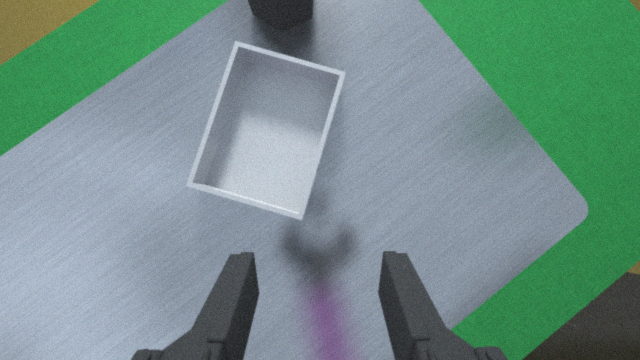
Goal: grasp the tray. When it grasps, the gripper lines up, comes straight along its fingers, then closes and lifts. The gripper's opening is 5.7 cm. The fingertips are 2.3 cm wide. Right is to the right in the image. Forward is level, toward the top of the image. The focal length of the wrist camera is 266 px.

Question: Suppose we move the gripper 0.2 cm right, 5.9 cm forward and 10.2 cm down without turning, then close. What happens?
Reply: It's held firmly, and lifts cleanly.
